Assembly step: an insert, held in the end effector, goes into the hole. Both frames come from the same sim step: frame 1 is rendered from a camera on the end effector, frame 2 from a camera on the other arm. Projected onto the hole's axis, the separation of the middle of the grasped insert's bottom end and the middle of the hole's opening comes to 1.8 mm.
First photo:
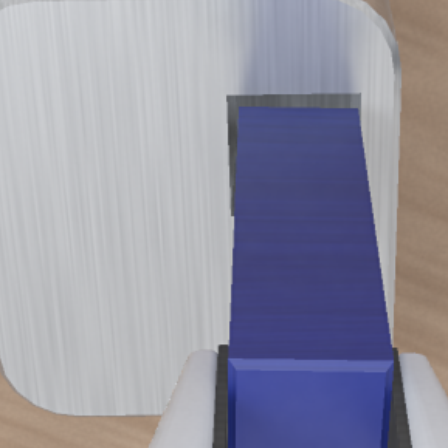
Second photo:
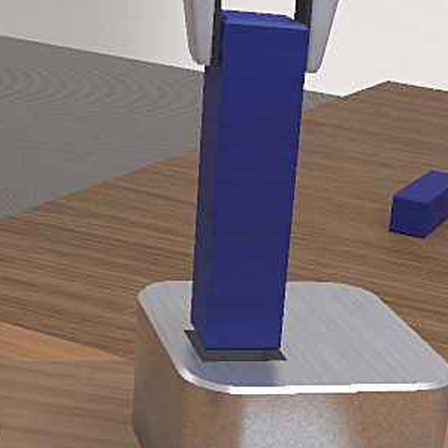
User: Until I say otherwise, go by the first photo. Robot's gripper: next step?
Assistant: Turn the insert 2 deg anticlockwise, as seen from its rear end. Then push it straight in.
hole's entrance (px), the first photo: [294, 156]
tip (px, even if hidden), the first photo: [296, 159]
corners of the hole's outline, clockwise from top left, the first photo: [226, 95], [361, 93], [359, 214], [230, 216]
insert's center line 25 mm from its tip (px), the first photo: [300, 243]
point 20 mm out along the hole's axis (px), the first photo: [295, 220]
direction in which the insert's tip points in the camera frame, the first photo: [0.01, -0.53, 0.85]
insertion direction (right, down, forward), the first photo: [0.02, -0.53, 0.85]
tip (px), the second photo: [234, 337]
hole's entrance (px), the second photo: [234, 345]
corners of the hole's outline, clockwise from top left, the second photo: [183, 330], [264, 329], [288, 360], [202, 361]
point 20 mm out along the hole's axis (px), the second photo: [242, 255]
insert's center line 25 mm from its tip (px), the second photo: [242, 223]
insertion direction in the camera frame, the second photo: [-0.13, 0.90, 0.41]
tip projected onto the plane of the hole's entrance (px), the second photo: [233, 345]
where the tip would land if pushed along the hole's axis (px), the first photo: [296, 154]
